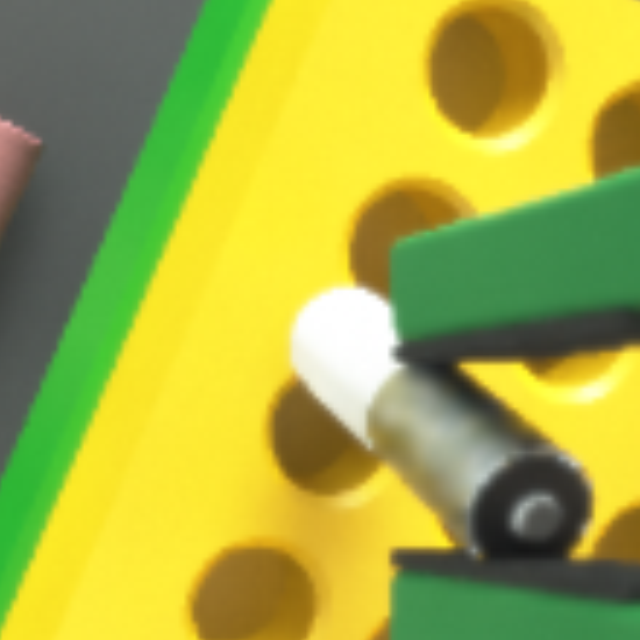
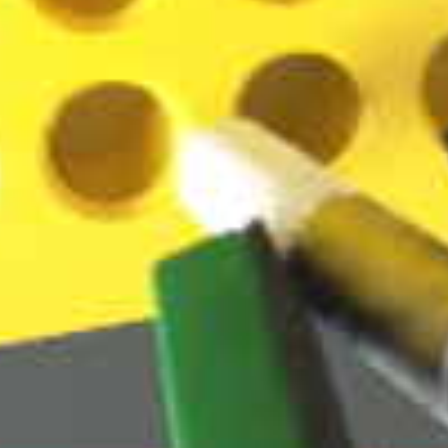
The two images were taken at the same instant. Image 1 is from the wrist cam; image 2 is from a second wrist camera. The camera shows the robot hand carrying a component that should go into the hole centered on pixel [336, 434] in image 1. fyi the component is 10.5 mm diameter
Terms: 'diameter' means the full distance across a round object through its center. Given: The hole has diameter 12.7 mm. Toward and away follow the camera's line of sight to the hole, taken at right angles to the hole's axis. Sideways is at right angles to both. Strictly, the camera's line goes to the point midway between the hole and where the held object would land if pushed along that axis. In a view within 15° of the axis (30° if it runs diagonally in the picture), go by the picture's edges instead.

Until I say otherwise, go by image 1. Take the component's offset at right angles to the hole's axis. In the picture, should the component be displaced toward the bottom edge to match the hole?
Yes

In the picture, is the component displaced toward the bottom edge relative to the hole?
No

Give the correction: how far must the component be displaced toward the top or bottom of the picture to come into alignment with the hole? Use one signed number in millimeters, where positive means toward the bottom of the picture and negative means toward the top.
+8.5 mm

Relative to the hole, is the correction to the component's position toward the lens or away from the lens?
Away from the lens

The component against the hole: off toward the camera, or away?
toward the camera

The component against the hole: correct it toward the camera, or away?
away

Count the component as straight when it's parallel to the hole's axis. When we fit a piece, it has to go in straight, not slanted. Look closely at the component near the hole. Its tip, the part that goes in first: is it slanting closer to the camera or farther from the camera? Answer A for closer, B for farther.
A

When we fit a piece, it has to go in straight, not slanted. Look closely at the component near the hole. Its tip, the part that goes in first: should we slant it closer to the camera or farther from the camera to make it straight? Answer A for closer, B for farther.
B

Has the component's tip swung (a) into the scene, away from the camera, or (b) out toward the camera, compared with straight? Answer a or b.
b

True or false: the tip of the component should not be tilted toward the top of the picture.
True

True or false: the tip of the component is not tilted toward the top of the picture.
False
